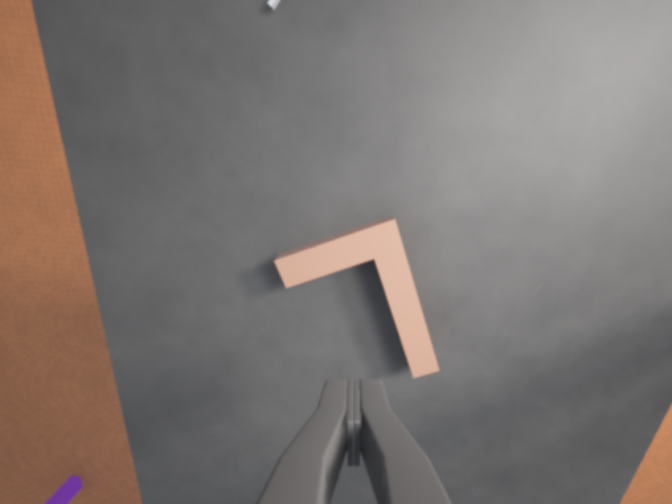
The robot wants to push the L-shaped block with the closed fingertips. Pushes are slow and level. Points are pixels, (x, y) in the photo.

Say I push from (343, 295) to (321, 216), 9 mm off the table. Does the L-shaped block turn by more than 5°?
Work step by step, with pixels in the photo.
In the photo, it goes mostly up.
The center of mass is at (377, 285).
The push's line passes left of the center of mass.
Pushing up, left of the center of mass, turns it clockwise.
Answer: Yes.
